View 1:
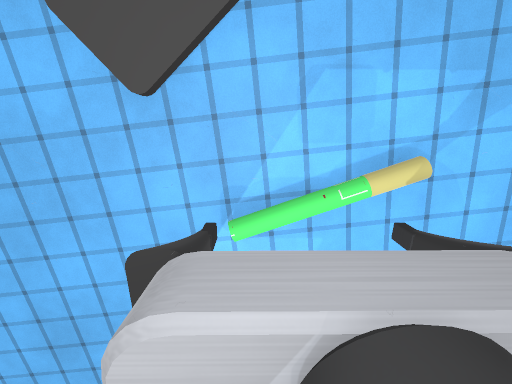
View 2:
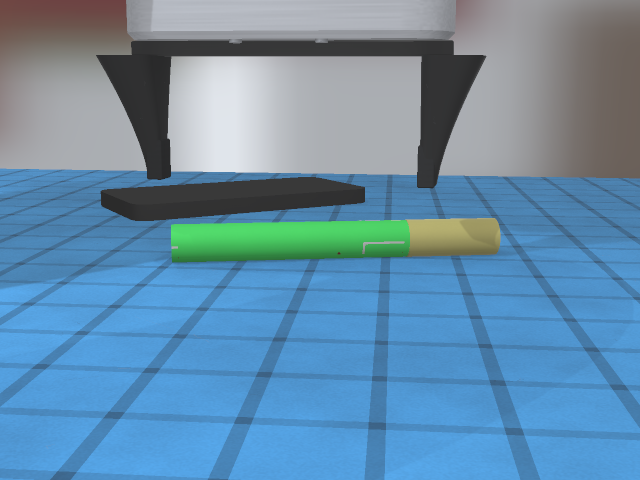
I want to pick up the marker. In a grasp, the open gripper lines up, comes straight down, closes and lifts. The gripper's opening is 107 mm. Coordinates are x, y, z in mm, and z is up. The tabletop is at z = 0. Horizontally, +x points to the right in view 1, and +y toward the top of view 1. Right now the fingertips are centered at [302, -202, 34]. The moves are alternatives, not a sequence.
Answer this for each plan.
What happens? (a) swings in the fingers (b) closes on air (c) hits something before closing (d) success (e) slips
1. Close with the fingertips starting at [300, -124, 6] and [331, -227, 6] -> d
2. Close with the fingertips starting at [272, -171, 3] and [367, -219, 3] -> d
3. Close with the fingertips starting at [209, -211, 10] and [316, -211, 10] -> e
